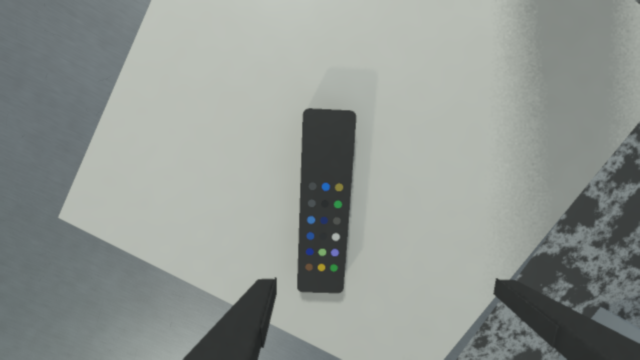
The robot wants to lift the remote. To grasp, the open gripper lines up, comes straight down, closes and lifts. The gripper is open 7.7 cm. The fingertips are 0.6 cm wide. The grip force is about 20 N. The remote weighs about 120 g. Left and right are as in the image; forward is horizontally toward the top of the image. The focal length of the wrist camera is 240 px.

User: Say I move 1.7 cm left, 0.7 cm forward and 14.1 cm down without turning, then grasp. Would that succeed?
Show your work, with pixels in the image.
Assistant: Open fingertips: (282, 183) and (366, 184)
Their height above the table: 1.4 cm
Way in: clear.
The fingers overlap it by 0.5 cm from their tips.
Width at the pads: 4.5 cm
Once gripped, the pads press on it head-on.
Weight: about 120 g
Center of mass: (324, 205), 2.1 cm horizontally from the middle of where it's gripped
The pads can hold that.
Answer: Yes

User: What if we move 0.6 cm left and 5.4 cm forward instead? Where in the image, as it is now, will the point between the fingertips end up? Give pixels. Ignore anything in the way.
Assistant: (377, 129)

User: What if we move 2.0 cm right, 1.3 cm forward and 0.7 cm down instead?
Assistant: (437, 242)
